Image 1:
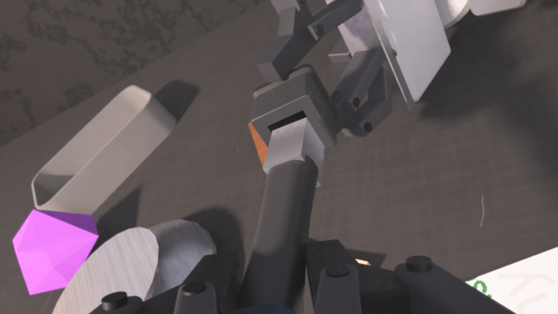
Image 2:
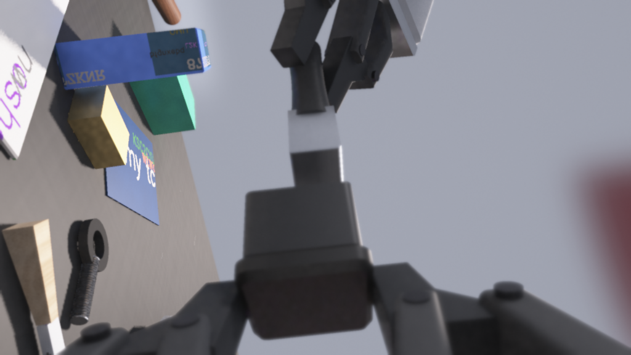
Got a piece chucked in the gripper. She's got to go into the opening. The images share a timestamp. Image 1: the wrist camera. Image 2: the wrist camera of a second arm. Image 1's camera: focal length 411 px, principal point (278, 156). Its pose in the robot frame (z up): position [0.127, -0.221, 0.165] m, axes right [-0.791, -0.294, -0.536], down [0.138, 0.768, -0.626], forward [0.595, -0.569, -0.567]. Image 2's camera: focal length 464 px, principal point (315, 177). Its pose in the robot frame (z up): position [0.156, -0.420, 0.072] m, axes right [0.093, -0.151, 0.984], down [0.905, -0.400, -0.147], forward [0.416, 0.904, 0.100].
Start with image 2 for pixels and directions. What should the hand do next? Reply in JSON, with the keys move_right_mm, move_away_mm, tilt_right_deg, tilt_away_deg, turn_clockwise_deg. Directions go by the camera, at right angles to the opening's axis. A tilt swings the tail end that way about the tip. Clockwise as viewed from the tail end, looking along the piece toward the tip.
{"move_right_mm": -4.9, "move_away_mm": 4.9, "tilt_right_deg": 0, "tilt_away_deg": -6, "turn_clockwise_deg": 0}
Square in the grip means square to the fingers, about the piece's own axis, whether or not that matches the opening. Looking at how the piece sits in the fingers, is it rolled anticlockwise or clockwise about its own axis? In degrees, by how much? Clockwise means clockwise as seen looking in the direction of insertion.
24° anticlockwise
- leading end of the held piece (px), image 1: (298, 137)
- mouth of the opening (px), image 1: (294, 133)
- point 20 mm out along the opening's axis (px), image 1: (293, 166)
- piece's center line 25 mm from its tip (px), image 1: (290, 187)
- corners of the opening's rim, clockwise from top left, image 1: (267, 126), (302, 110), (321, 140), (286, 155)
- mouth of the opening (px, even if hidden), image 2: (302, 219)
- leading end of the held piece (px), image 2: (317, 169)
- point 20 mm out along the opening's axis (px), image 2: (298, 164)
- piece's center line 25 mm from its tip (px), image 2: (311, 119)
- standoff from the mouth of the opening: 12.3 mm
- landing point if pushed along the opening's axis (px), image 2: (321, 204)
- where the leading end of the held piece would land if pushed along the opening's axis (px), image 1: (299, 118)
